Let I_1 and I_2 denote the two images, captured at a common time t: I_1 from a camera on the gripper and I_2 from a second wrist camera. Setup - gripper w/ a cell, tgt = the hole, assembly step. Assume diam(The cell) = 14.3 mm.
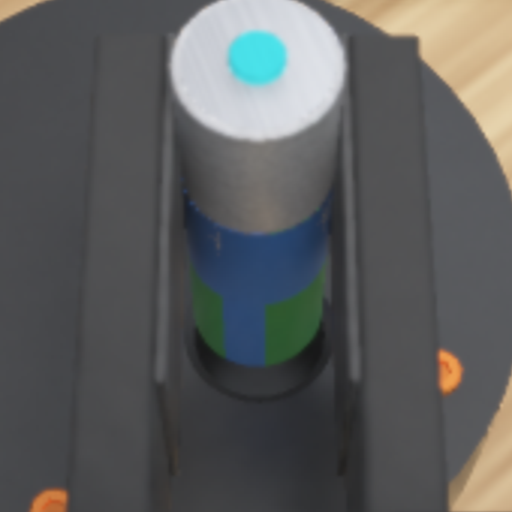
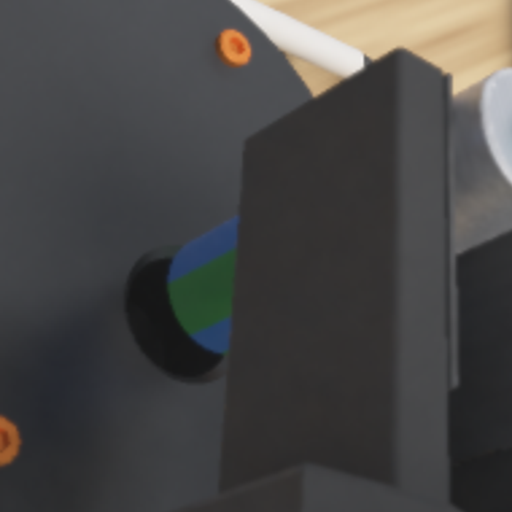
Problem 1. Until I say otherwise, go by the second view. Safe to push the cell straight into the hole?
Yes. It's lined up and straight, so slide it straight in.
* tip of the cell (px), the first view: (257, 307)
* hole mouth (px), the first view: (259, 330)
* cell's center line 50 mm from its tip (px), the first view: (257, 61)
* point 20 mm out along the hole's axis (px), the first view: (259, 255)
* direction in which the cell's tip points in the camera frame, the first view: [-0.02, 0.48, 0.88]
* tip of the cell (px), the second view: (217, 296)
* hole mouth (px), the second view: (186, 313)
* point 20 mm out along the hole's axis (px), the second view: (292, 260)
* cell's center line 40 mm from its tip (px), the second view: (460, 173)
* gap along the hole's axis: 6 mm
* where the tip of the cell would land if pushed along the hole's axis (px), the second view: (185, 312)
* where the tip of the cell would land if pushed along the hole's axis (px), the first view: (257, 329)
